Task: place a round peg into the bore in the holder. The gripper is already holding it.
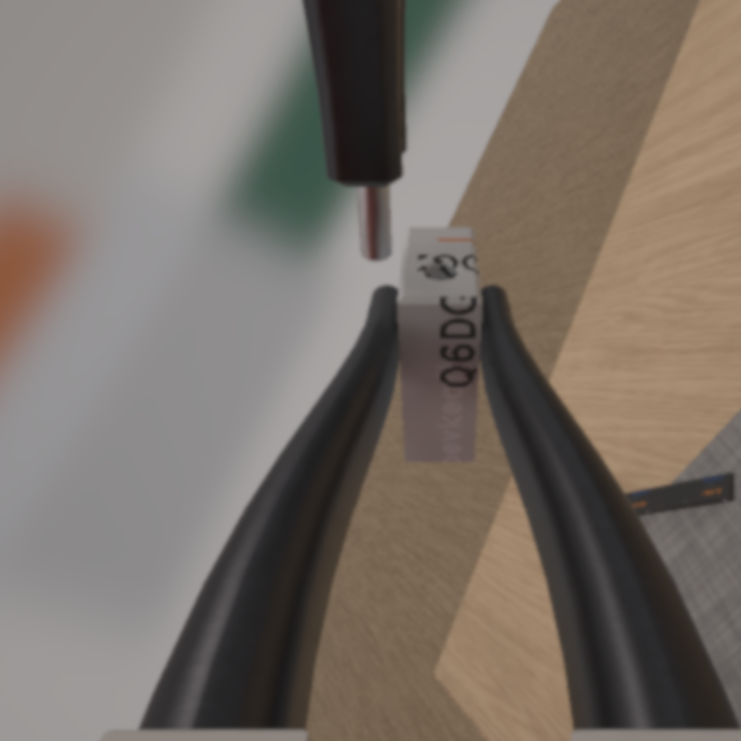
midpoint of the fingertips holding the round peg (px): (369, 170)
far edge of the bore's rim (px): (439, 262)
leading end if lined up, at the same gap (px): (440, 263)
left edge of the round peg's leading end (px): (361, 254)
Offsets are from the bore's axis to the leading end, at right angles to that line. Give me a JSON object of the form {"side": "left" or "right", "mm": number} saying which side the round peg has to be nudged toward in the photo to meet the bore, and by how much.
{"side": "right", "mm": 14.6}
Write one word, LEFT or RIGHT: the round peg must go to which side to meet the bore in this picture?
RIGHT
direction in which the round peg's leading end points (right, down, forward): [-0.02, 0.80, 0.60]
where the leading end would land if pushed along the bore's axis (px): (377, 261)
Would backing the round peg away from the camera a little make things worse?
Yes
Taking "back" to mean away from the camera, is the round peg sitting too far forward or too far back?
too far back
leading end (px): (376, 254)
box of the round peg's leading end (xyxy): [360, 246, 392, 262]
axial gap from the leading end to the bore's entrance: 2.0 mm
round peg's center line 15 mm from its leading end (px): (373, 193)
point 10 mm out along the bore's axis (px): (441, 230)
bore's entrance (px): (440, 270)
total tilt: 2 degrees
